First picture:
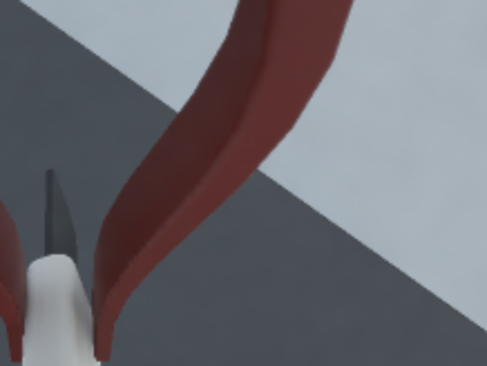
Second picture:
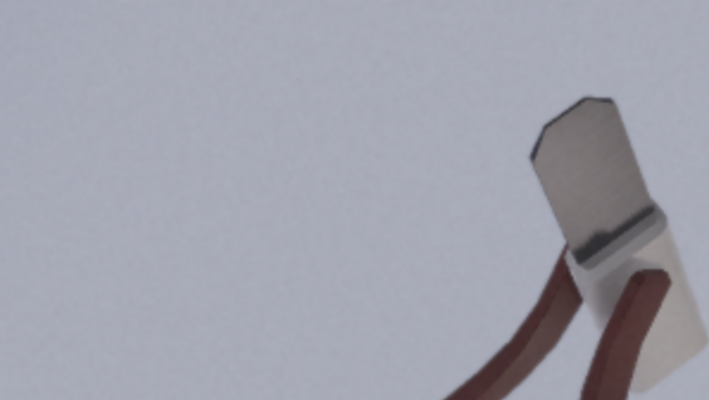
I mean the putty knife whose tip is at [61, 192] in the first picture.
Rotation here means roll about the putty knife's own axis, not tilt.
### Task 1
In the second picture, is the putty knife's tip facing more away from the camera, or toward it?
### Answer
Toward
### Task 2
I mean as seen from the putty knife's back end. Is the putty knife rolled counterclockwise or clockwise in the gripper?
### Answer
Counterclockwise
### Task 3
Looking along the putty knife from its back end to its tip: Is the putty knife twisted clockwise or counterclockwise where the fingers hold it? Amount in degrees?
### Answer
18 degrees counterclockwise
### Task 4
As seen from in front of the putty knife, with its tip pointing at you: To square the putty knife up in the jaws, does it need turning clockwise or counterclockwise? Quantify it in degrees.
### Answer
18 degrees counterclockwise
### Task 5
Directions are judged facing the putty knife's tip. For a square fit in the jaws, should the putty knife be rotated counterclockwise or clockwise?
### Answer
Counterclockwise
